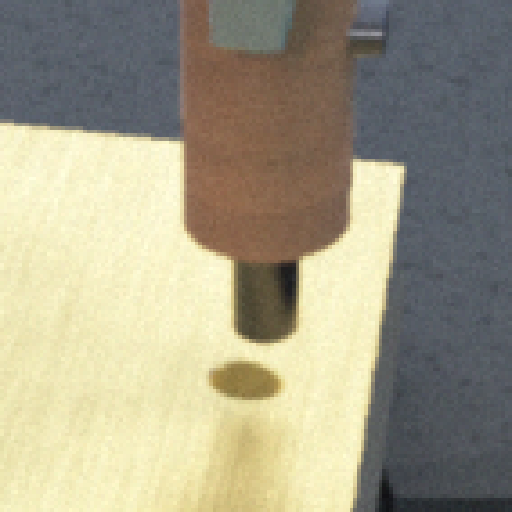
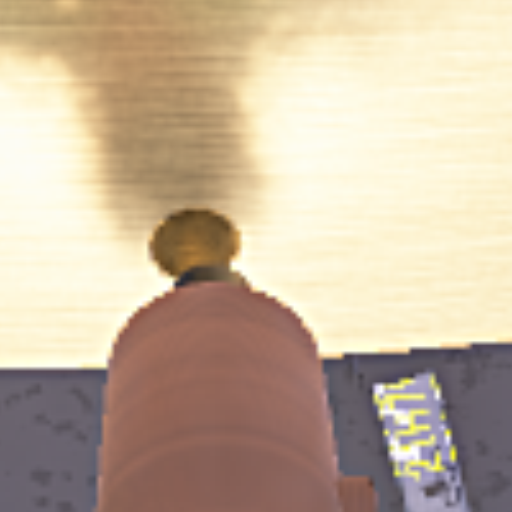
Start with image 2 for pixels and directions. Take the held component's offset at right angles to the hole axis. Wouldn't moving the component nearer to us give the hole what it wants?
Yes

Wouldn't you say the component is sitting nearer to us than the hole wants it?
No

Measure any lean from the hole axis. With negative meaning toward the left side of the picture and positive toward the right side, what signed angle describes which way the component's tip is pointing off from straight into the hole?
+4.4°

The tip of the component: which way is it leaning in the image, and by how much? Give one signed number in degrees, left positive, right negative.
-4.4°

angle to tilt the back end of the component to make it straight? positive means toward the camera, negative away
-5.3°

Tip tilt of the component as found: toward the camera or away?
As found, the tip is tilted 5.3° away from the camera.

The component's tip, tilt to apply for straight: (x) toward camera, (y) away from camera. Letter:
x
